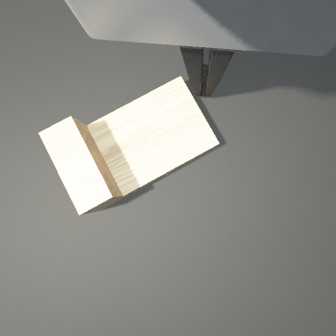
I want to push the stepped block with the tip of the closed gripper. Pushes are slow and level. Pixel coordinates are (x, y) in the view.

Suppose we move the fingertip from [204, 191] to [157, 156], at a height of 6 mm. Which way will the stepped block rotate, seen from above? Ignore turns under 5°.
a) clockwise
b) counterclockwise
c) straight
b
